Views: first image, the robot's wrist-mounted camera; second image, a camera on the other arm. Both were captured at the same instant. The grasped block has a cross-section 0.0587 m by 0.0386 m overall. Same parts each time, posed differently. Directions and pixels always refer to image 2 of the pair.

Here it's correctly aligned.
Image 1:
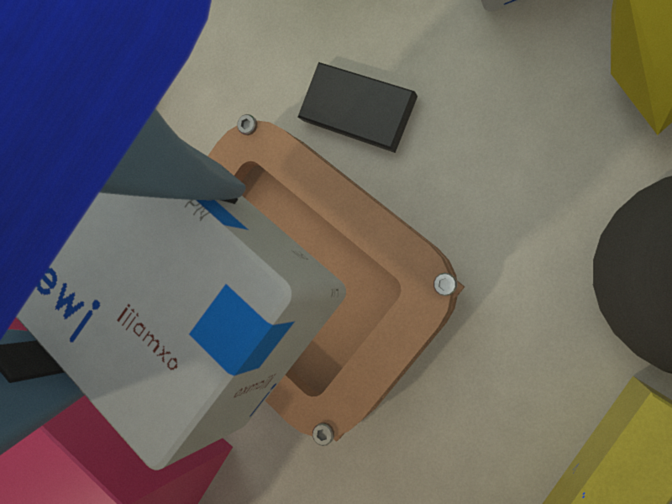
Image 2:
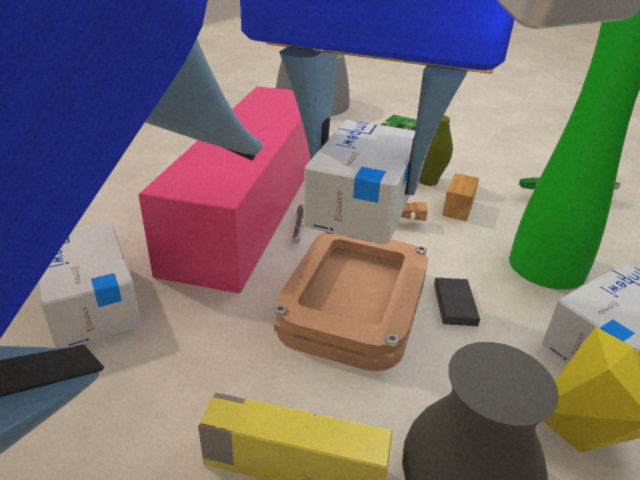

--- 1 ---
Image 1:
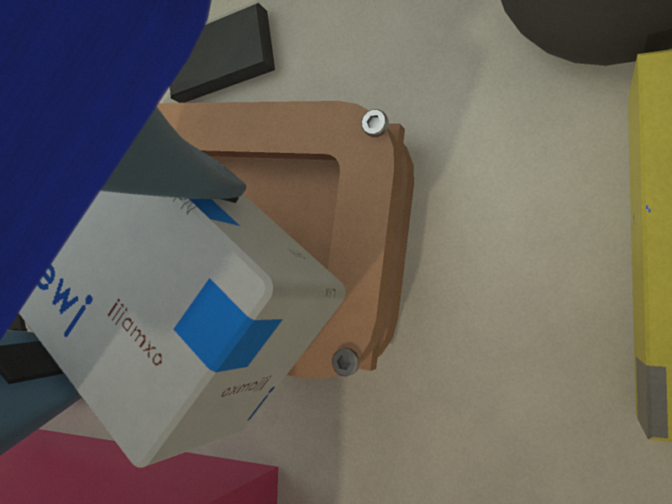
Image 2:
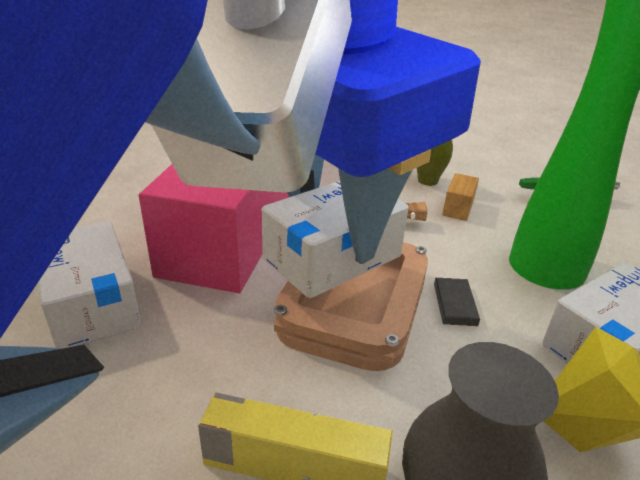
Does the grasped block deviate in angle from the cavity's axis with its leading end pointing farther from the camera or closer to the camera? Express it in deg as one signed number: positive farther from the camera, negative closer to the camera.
-1
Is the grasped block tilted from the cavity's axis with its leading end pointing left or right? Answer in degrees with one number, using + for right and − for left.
0
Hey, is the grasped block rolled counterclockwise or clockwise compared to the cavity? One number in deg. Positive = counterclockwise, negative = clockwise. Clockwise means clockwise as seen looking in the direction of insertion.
-32
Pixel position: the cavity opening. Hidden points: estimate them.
(354, 277)

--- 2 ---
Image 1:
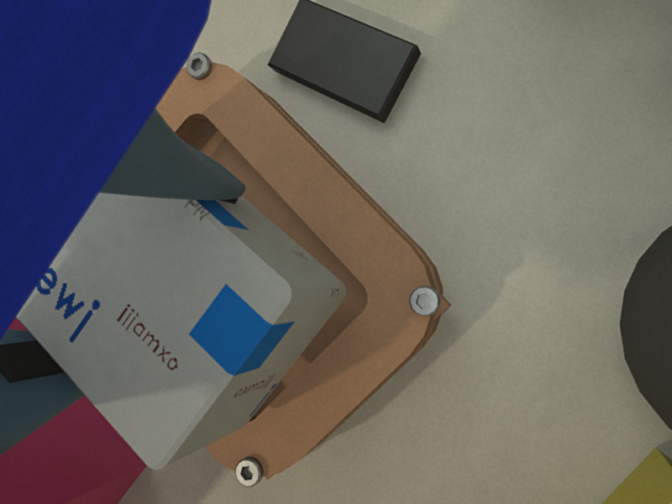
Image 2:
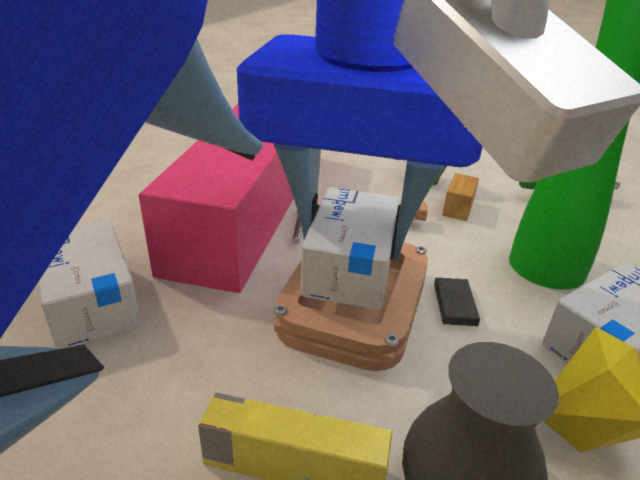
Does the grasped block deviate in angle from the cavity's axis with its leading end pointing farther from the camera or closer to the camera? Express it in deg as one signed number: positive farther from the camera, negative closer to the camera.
0
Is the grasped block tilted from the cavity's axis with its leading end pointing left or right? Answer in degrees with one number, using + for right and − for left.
0
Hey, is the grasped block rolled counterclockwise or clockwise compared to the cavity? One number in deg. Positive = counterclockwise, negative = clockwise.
7
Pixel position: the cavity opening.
(354, 277)
